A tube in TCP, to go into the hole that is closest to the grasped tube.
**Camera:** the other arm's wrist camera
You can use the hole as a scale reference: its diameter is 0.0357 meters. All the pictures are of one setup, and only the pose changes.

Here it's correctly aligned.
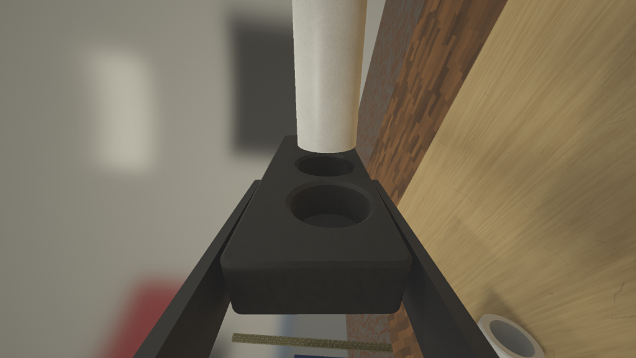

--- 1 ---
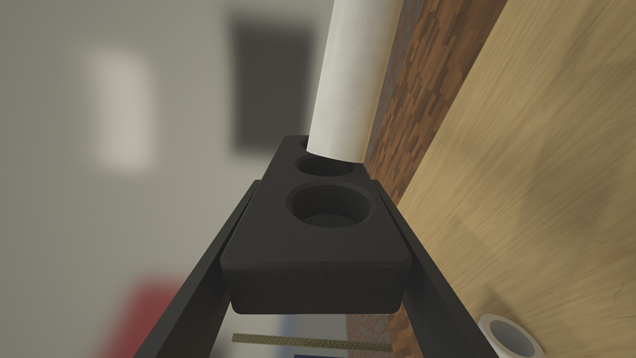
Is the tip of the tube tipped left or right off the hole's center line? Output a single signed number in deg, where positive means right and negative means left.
-10.3
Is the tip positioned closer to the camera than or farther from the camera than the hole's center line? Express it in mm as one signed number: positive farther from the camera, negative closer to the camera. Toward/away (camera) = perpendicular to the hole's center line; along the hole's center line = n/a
-3
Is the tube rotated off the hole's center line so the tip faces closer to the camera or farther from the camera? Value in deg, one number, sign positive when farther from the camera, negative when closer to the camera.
-14.0
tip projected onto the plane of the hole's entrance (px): (334, 165)

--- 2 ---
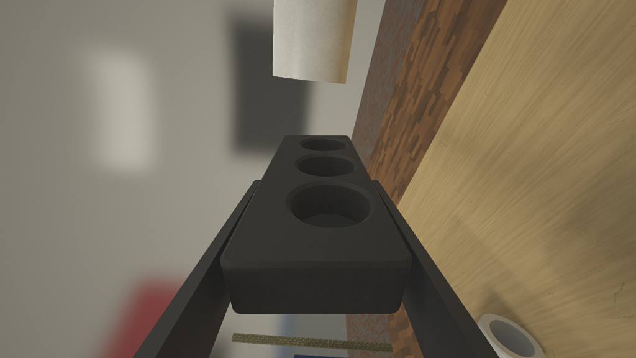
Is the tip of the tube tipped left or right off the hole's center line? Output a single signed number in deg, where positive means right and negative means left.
-5.7
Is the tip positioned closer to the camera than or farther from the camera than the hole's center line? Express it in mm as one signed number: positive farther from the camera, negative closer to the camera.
-12
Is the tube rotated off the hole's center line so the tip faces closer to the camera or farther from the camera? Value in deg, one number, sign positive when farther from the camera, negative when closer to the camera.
-0.3
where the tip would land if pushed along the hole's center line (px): (310, 170)

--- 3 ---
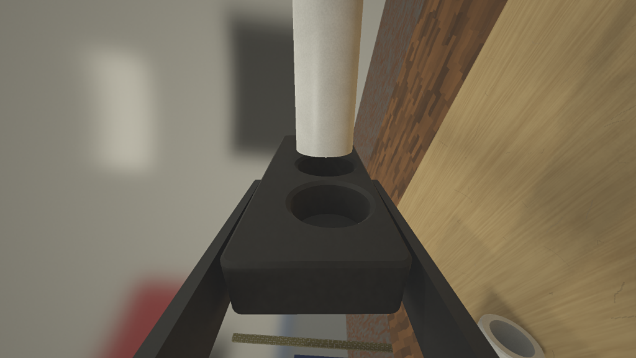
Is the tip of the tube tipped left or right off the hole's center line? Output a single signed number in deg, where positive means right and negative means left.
-0.4
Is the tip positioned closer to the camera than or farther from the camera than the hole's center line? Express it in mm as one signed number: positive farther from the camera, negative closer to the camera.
4
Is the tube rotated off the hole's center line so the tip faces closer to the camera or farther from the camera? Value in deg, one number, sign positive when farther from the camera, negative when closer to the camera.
-2.8
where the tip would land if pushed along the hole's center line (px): (324, 160)

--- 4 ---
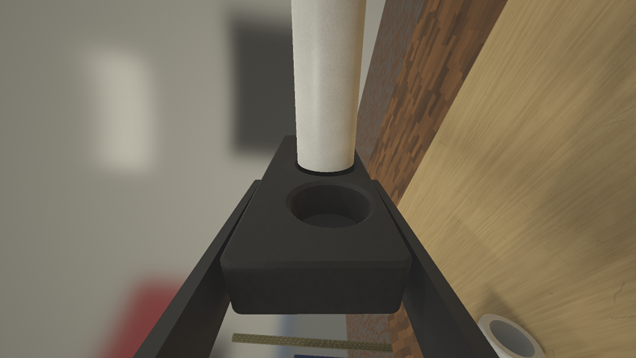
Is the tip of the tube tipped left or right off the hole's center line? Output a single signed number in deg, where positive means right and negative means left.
0.0
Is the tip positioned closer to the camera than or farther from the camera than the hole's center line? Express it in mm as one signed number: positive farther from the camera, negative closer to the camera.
0
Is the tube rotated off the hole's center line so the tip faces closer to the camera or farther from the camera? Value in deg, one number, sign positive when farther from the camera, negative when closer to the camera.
0.0
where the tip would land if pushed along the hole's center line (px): (325, 163)

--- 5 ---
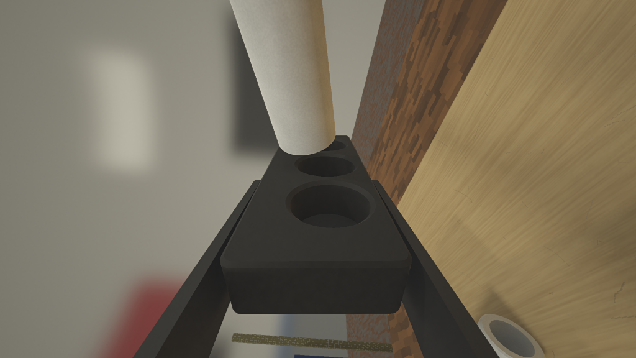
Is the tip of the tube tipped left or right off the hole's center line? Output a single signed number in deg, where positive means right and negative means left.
8.6
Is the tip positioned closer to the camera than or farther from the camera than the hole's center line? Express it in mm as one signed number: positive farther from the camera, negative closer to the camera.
2
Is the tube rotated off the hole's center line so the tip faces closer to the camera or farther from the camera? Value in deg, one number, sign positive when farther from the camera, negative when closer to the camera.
20.2
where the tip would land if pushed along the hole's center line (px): (307, 162)

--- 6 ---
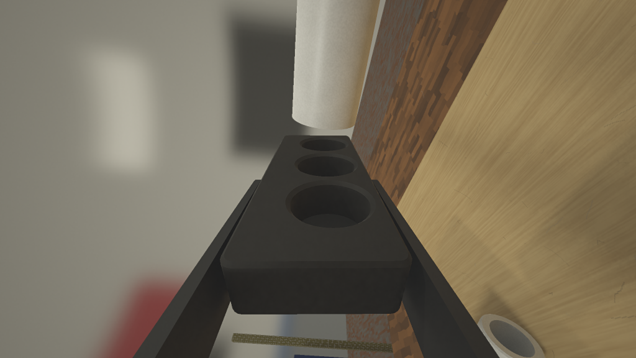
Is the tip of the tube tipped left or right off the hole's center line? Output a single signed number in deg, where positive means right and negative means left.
-6.1
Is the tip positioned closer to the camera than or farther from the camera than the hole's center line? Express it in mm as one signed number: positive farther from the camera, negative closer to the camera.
-5
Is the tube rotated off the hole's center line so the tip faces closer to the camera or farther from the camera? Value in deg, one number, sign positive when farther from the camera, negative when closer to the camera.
6.4
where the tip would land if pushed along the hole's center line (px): (323, 166)

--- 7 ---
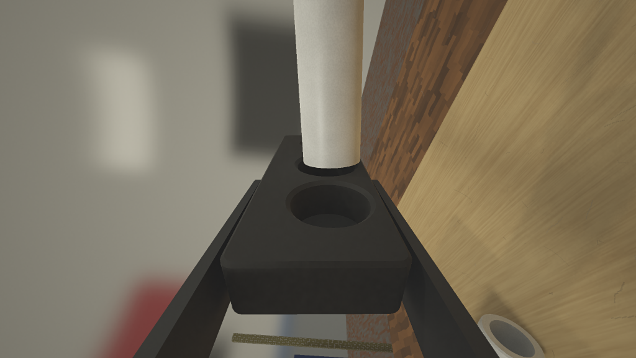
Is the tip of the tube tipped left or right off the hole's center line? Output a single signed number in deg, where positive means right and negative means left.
2.8
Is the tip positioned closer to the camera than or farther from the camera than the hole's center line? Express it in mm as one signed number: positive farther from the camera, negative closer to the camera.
0
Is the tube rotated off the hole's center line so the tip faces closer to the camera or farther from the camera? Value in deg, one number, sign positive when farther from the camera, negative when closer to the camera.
-6.3
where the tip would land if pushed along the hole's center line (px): (331, 163)
